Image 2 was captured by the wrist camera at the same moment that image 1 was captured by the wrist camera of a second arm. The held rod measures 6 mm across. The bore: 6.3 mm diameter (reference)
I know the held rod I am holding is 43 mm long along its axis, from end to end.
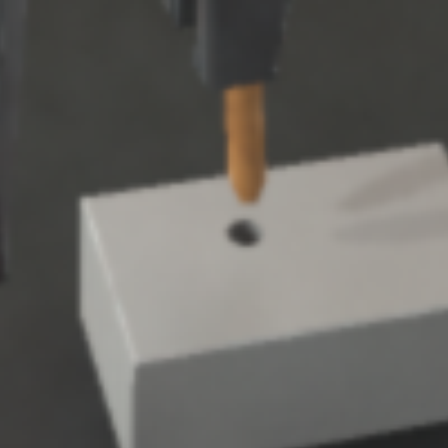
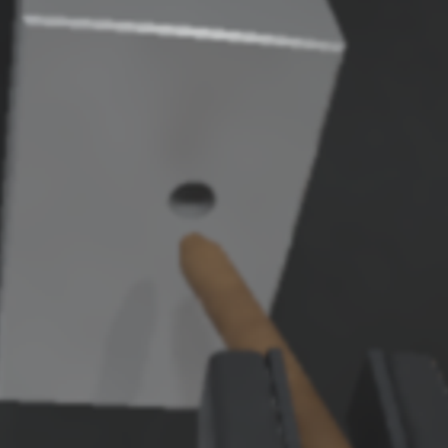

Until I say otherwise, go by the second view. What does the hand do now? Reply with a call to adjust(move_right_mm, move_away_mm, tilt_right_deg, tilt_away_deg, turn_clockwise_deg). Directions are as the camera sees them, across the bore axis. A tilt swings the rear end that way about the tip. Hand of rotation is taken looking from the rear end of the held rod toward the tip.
adjust(1.1, 0.5, -18, -5, 0)

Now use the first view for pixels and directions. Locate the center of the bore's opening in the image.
[245, 232]

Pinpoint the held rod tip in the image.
[248, 200]

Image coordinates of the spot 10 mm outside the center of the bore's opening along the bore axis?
[248, 190]

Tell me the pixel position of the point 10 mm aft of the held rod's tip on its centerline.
[246, 145]

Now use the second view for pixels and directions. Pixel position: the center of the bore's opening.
[192, 200]

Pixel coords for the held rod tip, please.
[190, 242]

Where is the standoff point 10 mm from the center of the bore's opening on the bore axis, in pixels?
[200, 251]

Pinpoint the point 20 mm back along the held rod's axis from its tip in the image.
[261, 354]

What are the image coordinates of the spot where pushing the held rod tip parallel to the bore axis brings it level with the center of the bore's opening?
[183, 198]

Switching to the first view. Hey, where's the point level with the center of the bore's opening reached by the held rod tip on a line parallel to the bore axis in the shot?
[246, 237]

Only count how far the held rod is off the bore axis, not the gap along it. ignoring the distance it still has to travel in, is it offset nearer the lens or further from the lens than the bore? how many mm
nearer the lens, 1.2 mm

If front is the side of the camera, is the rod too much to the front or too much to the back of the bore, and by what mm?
Too much to the front, 1.2 mm.
